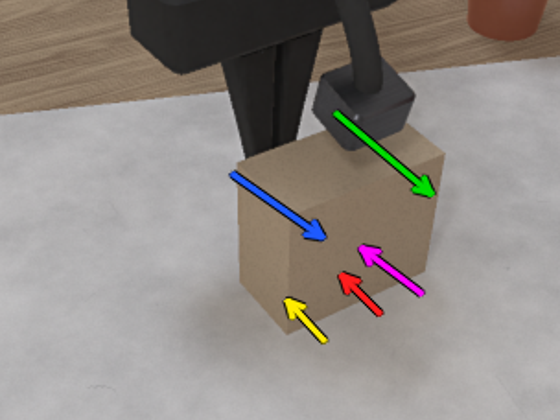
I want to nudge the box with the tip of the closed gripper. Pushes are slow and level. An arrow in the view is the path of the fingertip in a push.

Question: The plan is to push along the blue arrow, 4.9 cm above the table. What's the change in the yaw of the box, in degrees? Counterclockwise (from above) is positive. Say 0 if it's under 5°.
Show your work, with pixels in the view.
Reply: The push goes from (233, 174) to (322, 236).
In the view, it goes mostly right.
The center of mass is at (337, 220). Projected to the push's height, it's at (338, 209).
The push's line passes below the center of mass.
Pushing right, below the center of mass, turns it counterclockwise.
Answer: 38
